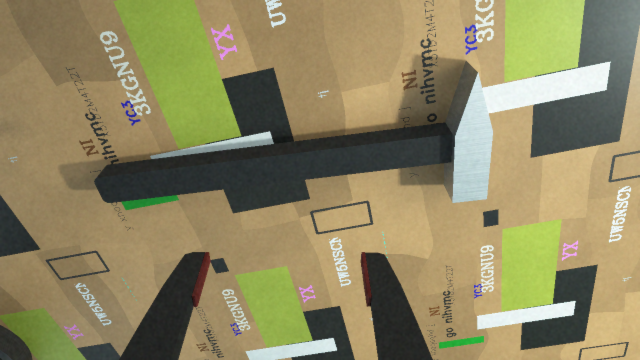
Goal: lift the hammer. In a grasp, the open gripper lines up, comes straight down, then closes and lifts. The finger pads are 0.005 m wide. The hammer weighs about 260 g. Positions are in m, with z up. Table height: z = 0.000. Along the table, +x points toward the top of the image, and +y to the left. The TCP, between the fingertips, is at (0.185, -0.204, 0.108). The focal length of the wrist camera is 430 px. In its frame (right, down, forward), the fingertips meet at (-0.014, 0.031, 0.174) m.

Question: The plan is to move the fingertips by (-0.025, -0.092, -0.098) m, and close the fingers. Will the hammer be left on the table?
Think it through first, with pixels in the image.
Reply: Open fingertips: (392, 179) and (488, 179)
Their height above the table: 0.010 m
Way in: clear.
The fingers overlap it by 0.011 m from their tips.
Width at the pads: 0.020 m
Once gripped, the pads press on it head-on.
Weight: about 260 g
Center of mass: (437, 148), 0.030 m horizontally from the middle of where it's gripped
The pads can hold that.
Answer: No.
